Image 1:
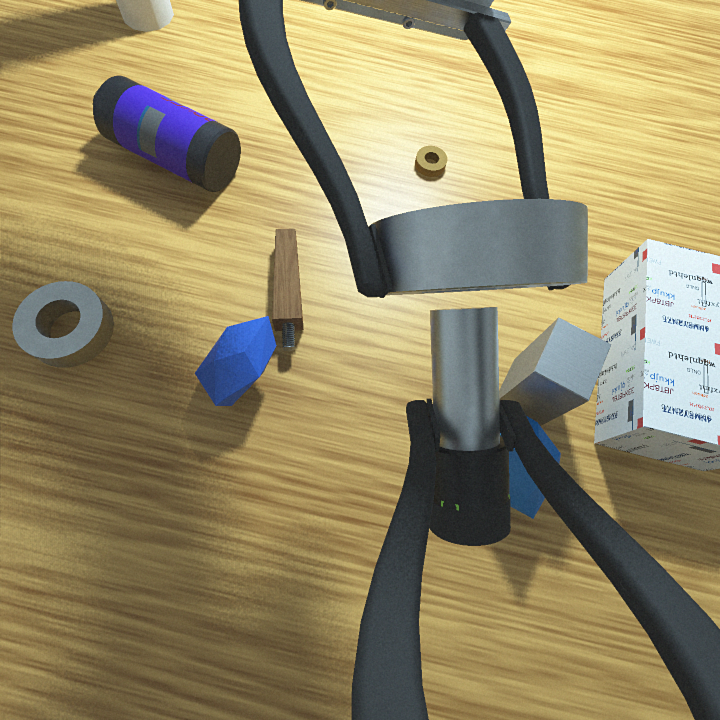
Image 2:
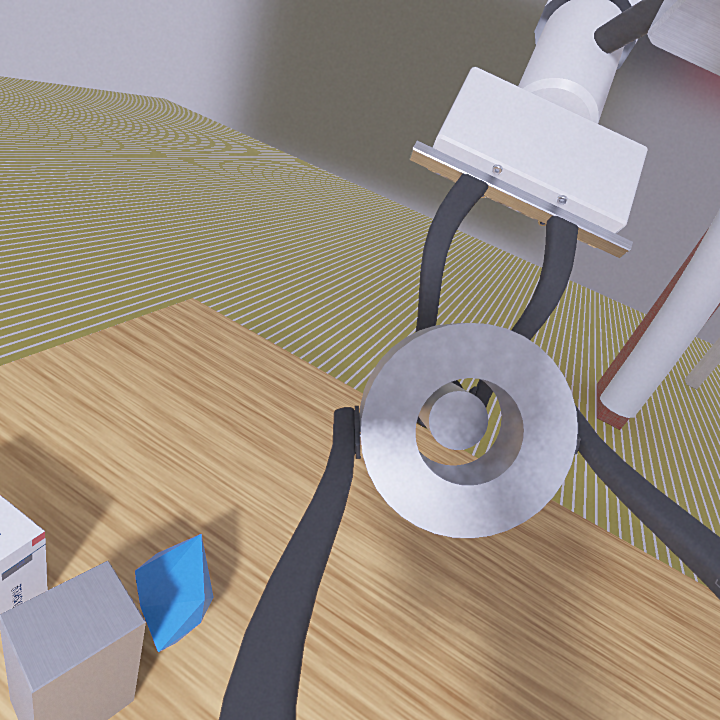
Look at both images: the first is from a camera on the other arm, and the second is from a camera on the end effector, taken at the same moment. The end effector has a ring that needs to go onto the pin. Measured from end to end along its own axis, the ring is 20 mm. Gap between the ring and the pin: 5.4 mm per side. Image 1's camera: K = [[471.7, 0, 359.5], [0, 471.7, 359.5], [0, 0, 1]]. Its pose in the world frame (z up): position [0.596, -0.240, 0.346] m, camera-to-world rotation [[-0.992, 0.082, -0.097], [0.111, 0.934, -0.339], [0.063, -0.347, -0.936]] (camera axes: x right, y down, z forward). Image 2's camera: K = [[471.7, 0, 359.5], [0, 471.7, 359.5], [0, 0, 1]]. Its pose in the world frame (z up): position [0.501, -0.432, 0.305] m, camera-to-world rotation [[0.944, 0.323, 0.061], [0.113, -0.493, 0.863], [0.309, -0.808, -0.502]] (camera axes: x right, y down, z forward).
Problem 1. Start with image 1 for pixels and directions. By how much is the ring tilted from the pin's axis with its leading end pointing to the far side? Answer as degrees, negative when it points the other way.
0.3
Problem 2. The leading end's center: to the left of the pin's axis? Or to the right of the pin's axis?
Right
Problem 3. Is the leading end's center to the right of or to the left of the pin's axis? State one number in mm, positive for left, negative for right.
-3.2
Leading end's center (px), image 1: (473, 289)
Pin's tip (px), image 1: (463, 308)
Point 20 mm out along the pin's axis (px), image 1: (461, 241)
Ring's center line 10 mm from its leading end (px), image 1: (472, 256)
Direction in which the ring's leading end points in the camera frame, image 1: [0.05, 0.99, 0.12]
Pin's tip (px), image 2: (458, 420)
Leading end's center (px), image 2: (454, 418)
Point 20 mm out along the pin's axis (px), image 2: (473, 434)
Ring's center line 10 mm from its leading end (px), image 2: (461, 425)
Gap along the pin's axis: 5.5 mm
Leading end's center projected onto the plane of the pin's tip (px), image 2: (450, 415)
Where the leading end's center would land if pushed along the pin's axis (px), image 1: (474, 308)
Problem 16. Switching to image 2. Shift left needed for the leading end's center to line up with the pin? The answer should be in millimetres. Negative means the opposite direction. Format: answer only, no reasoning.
-2.7
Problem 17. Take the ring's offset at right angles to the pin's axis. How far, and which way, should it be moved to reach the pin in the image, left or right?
2.7 mm right
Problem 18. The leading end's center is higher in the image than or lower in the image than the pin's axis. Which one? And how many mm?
Higher, 1.8 mm
